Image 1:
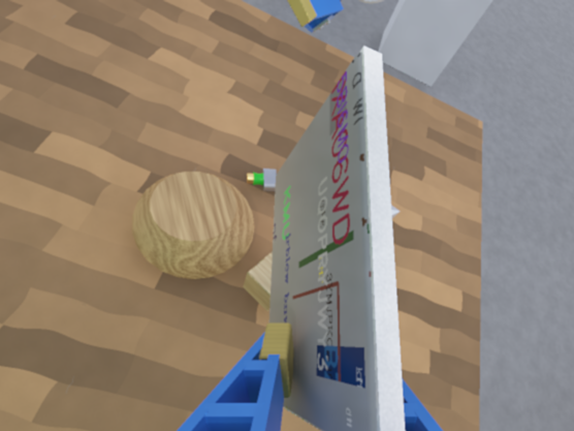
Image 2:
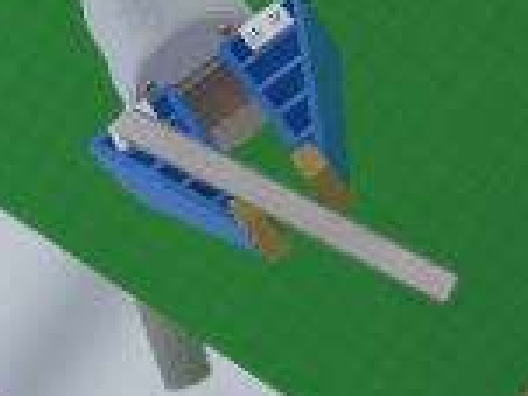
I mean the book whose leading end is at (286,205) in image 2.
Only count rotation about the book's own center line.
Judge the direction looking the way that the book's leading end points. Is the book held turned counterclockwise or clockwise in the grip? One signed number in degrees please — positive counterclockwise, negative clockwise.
-26
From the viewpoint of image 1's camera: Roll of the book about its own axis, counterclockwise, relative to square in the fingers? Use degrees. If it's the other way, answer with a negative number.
-26
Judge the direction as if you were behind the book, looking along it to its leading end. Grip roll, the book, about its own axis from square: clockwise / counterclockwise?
Clockwise
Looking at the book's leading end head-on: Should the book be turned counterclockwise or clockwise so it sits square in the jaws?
Clockwise
